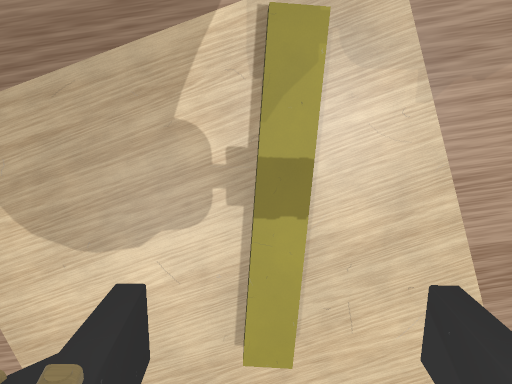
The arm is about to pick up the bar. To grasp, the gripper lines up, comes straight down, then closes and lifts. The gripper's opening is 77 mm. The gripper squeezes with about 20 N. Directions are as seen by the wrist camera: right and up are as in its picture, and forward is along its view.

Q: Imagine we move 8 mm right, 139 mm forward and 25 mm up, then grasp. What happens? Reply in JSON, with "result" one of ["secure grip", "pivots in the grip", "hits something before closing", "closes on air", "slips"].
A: {"result": "closes on air"}

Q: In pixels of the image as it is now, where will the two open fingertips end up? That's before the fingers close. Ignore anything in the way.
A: [219, 211] and [347, 212]

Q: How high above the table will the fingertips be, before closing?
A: 34 mm
